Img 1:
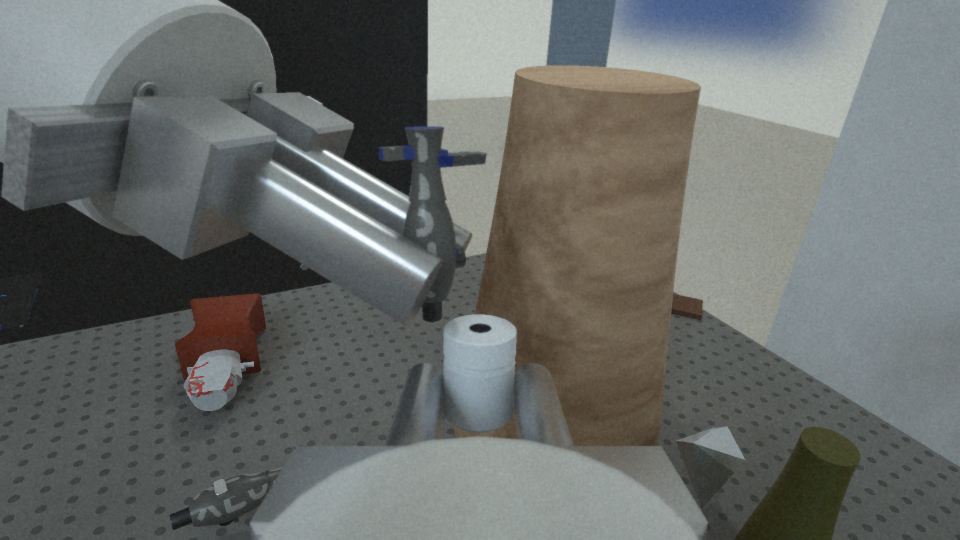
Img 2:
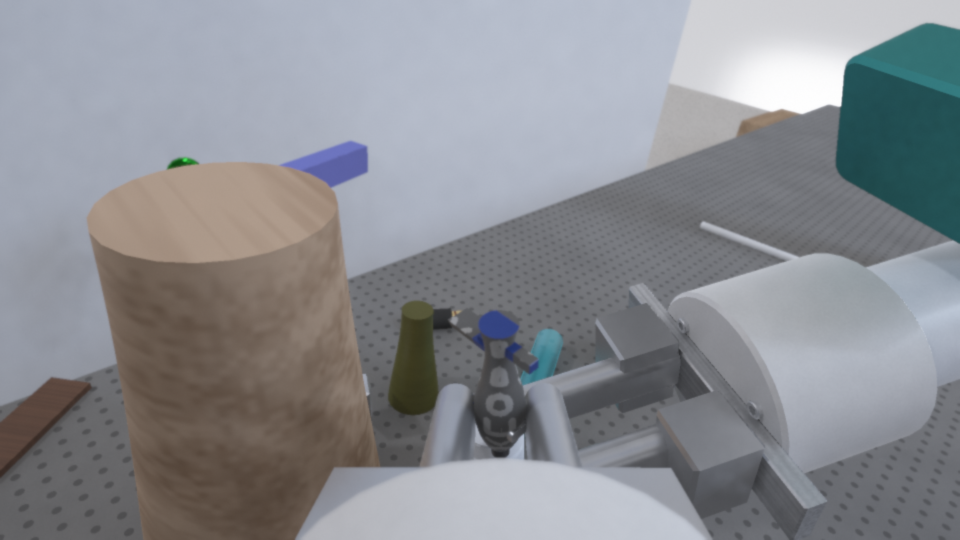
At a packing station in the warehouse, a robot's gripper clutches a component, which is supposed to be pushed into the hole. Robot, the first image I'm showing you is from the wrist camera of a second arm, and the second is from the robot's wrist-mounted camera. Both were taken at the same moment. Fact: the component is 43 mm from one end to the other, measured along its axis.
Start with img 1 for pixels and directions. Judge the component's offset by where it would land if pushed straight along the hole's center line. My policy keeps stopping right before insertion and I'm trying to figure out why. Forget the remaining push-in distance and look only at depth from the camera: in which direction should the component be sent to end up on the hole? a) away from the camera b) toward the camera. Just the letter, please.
b
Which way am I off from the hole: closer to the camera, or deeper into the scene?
Deeper into the scene.
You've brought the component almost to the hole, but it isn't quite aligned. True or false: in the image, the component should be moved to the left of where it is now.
False
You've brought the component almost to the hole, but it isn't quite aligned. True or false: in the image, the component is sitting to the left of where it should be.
True
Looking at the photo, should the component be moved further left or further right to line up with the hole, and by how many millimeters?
Further right, 11.2 mm
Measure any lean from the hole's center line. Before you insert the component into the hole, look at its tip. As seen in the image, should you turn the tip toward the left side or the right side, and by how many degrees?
The left side, 2 degrees
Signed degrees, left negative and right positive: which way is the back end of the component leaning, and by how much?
-2°
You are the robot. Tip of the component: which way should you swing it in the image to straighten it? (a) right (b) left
b
